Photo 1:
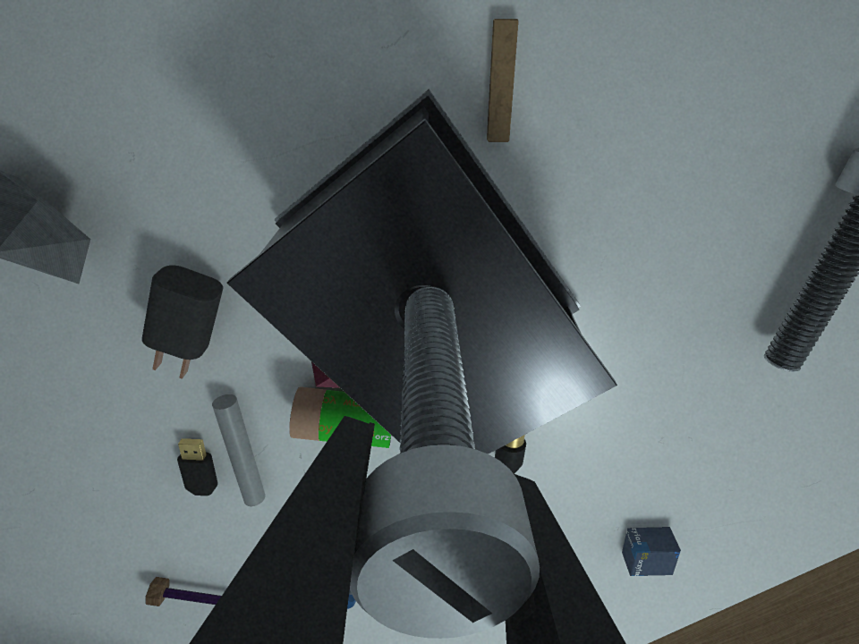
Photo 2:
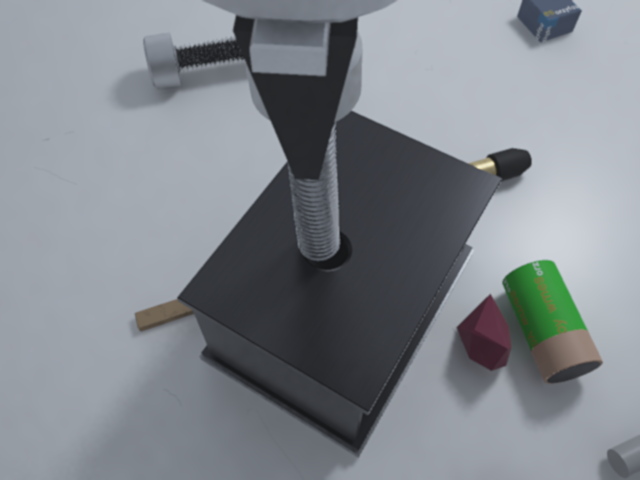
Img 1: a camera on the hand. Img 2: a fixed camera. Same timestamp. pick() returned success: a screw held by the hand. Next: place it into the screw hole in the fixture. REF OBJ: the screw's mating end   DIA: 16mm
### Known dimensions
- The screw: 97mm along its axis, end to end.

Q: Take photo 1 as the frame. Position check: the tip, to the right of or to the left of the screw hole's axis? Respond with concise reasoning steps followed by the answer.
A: Tip at (429, 307), screw hole at (423, 311)
Gap along the axis ≈ 2.4 mm
Pushed straight in, it lands at (429, 303)
Its miss has a component of 5.7 px right
Scale that way ≈ 3.03 px/mm
Offset = 5.7 / 3.03 = 1.9 mm
So: right
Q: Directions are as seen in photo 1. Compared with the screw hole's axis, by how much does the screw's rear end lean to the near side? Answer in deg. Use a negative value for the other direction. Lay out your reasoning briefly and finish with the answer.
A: Tip at (429, 307)
50 mm back along its center line: (434, 402)
If it were straight, that would be at (426, 408)
The difference has a component of 5.9 px to the near side
At about 3.25 px/mm, that's 5.9 / 3.25 = 1.8 mm
Its rear end leans asin(1.8 / 50) = 2° that way, so its tip points to the far side
So: 2
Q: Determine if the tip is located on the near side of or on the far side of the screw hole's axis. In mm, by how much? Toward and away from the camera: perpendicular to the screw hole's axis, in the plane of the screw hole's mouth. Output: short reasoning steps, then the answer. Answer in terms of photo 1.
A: Photo 1: tip at (429, 307), screw hole at (423, 311)
Photo 2: tip at (318, 244), screw hole at (327, 249)
Let g be the gap along the axis, d the offset away from photo 1's camera, and s the offset to the right in photo 1
s ≈ 1.9 mm
In photo 1 it looks -1.4 mm out along the axis: 0.49 g + 0.87 d - 0.01 s = -1.4
In photo 2 it looks -3.4 mm across the axis (right is positive): 0.94 d - 0.35 s = -3.4
Solving: g = 2.3 mm, d = -2.9 mm
So: 2.9 mm to the near side
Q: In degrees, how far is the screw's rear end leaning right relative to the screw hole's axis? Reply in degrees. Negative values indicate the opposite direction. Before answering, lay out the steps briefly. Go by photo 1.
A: Tip at (429, 307)
50 mm back along its center line: (434, 402)
If it were straight, that would be at (426, 408)
The difference has a component of 7.6 px right
At about 4.2 px/mm, that's 7.6 / 4.2 = 1.8 mm
Its rear end leans asin(1.8 / 50) = 2° that way, so its tip points left
So: 2
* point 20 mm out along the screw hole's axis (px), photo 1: (422, 344)
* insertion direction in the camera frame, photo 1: [0.00, -0.51, 0.86]
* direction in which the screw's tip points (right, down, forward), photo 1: [-0.04, -0.48, 0.88]
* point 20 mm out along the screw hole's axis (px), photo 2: (328, 221)
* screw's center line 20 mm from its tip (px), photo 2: (316, 214)
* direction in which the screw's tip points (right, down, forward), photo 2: [0.04, 0.53, 0.84]
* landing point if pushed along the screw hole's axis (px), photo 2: (318, 247)
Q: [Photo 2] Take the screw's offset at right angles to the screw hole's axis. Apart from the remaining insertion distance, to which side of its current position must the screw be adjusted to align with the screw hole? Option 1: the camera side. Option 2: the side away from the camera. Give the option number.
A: 1
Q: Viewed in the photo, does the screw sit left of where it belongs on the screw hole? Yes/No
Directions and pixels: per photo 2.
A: Yes
